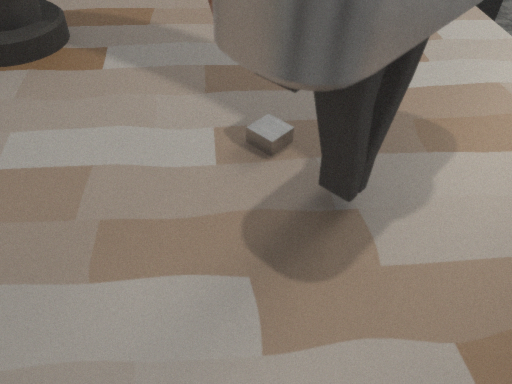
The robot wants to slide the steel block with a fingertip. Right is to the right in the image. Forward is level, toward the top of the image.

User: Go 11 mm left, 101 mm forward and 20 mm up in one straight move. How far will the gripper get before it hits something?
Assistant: All the way
